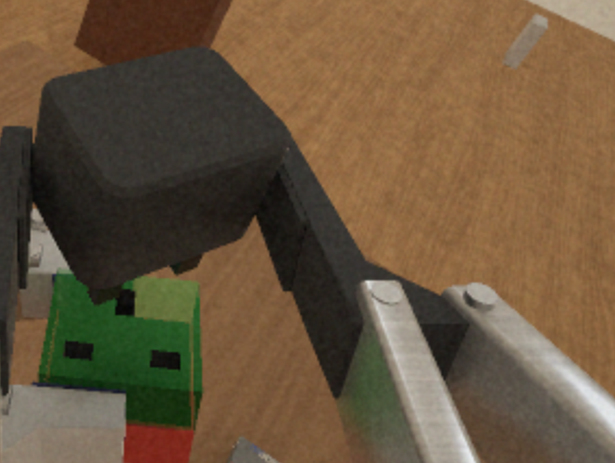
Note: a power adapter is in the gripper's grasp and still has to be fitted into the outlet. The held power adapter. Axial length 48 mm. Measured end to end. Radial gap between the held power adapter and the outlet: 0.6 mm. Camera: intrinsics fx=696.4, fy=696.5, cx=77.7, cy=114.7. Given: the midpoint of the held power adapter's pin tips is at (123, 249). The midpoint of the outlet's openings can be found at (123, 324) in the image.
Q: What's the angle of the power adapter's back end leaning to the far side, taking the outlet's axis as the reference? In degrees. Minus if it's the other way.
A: -8
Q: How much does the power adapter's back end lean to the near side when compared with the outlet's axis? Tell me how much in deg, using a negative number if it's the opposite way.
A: 8
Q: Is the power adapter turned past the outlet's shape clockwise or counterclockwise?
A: counterclockwise
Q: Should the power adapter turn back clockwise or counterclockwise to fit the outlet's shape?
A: clockwise
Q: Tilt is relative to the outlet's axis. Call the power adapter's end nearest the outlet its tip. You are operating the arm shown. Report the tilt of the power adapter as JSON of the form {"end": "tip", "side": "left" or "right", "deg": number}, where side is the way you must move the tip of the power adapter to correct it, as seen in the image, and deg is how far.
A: {"end": "tip", "side": "right", "deg": 8}
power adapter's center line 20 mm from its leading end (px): (140, 197)
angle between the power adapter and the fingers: 77°
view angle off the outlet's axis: 39°
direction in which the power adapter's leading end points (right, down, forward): [-0.14, 0.71, 0.69]
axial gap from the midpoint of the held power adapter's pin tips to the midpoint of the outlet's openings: 26.6 mm
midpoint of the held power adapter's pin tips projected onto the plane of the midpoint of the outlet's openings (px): (118, 320)
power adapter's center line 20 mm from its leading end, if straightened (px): (128, 186)
